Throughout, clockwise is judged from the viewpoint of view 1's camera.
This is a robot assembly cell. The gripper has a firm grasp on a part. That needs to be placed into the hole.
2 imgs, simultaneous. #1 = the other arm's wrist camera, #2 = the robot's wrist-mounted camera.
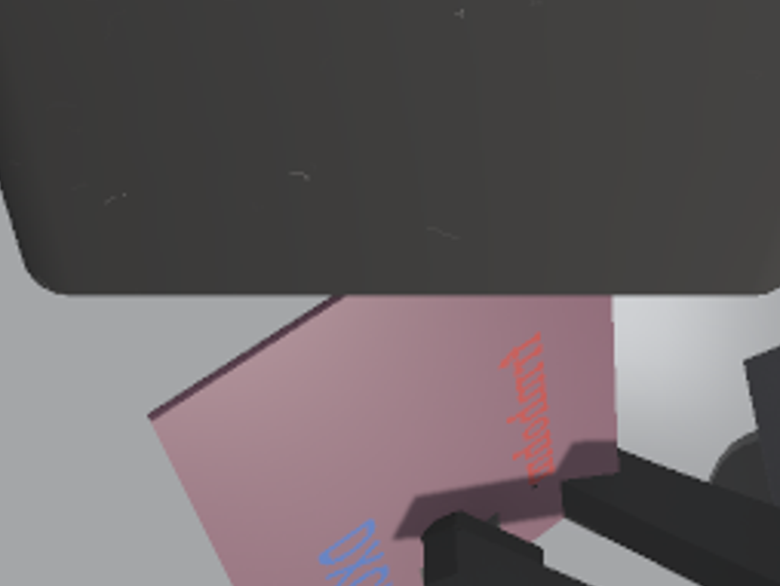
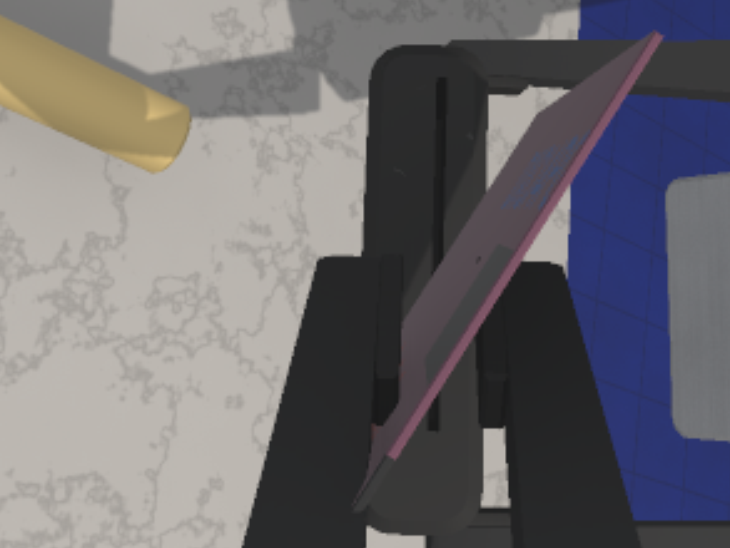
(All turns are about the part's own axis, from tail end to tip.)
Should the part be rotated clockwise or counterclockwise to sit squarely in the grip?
Clockwise

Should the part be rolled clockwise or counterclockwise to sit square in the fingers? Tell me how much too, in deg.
Clockwise, 32°
